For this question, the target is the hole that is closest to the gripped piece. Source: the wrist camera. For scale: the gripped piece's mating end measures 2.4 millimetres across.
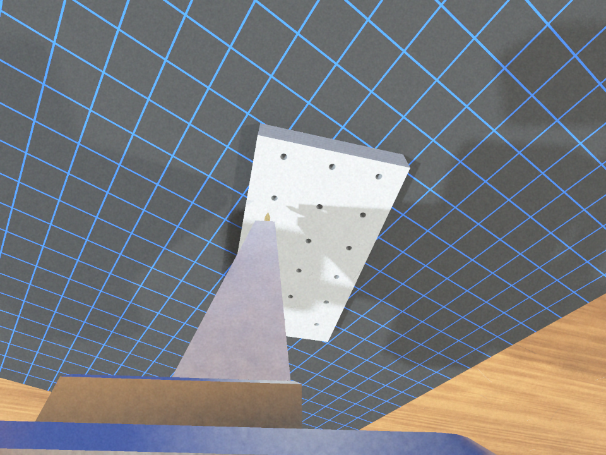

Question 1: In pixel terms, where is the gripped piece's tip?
[268, 212]
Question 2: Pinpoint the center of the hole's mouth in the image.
[274, 198]
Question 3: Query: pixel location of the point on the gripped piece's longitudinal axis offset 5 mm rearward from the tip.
[267, 219]
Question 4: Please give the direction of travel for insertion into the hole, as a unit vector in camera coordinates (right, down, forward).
[0.00, -0.61, 0.79]
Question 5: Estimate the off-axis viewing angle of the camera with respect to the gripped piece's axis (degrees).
35
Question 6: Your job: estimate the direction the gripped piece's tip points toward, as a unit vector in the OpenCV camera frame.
[0.00, -0.60, 0.80]
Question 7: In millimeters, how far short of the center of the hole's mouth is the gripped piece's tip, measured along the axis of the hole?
11.2 mm
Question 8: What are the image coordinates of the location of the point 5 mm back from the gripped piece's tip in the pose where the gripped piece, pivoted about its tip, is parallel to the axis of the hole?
[267, 219]
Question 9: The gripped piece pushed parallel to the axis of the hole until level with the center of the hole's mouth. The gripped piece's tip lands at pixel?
[269, 198]
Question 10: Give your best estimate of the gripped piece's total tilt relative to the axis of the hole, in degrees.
1
